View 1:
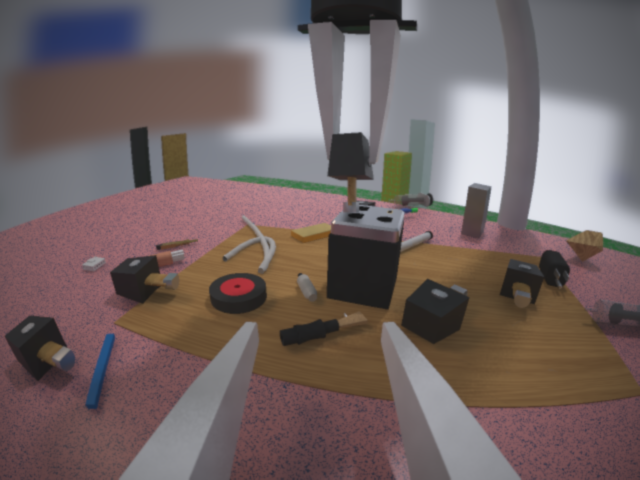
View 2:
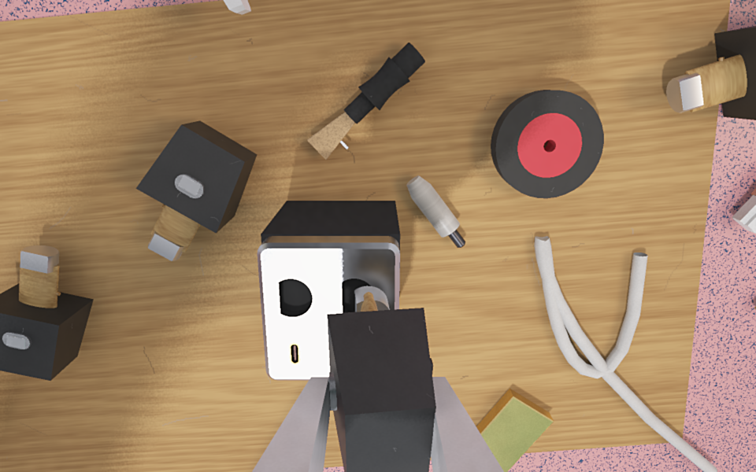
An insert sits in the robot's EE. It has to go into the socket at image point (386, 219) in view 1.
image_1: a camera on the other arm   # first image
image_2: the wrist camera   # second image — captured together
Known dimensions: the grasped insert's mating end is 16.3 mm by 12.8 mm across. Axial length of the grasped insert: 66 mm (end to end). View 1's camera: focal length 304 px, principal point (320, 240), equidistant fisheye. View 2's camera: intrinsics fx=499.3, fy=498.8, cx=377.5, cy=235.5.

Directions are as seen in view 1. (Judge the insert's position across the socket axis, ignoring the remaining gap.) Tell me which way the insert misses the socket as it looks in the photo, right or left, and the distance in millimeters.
Left, 29 millimeters
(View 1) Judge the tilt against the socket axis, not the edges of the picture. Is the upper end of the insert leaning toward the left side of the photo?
Yes
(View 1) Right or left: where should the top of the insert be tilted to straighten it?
right
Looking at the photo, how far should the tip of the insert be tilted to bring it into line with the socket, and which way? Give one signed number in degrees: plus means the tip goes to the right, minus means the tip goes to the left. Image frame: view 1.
-4.3°
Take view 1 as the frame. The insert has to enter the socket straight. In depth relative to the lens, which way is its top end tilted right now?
Away from the lens
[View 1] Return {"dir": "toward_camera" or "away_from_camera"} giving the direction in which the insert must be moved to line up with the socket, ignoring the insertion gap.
{"dir": "toward_camera"}
